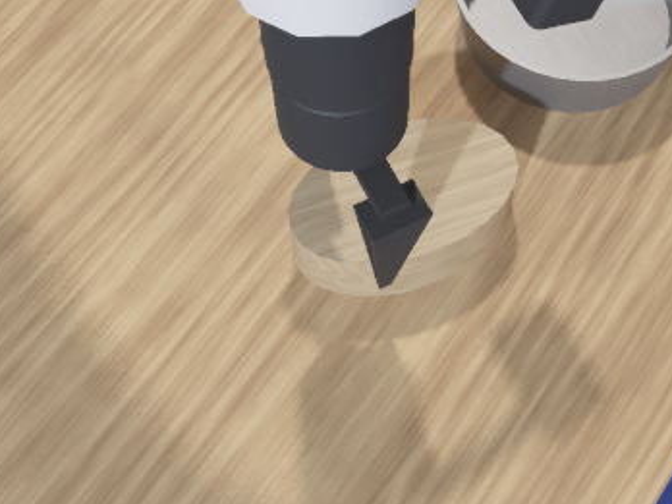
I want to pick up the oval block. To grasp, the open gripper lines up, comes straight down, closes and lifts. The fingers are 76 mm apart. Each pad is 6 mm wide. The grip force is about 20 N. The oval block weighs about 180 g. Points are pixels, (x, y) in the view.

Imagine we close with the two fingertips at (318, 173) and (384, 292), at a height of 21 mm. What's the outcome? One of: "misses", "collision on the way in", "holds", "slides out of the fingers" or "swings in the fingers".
holds
